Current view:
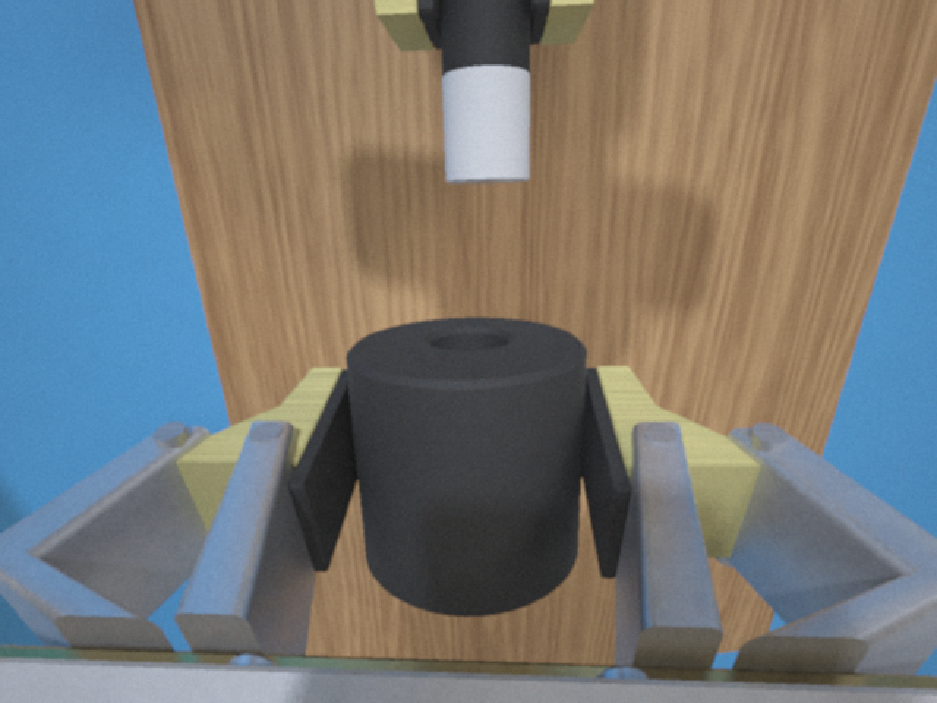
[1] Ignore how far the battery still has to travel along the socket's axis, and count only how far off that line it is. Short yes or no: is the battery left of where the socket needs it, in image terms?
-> No
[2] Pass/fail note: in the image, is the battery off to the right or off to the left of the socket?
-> Off to the right
